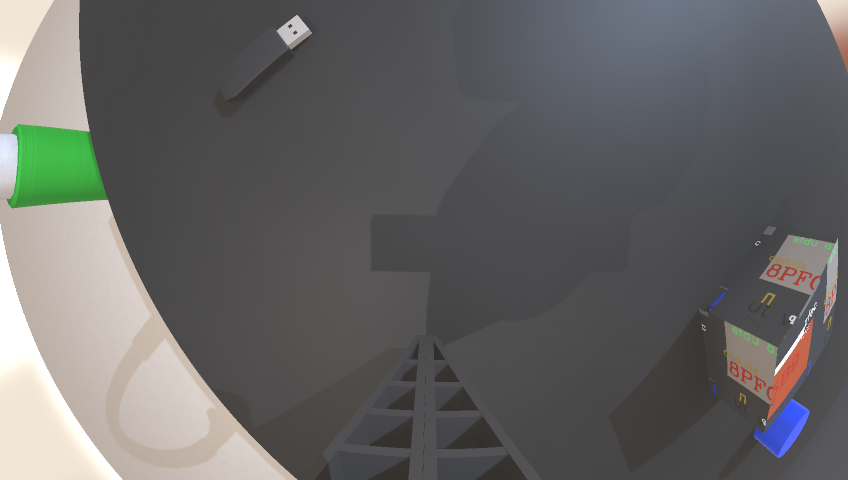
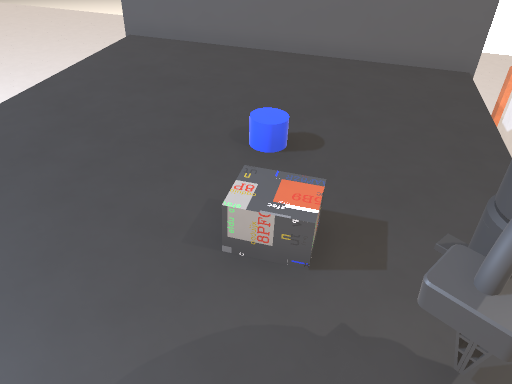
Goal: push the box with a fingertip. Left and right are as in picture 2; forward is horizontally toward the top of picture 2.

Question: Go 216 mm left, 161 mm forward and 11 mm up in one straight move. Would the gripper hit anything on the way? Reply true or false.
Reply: true
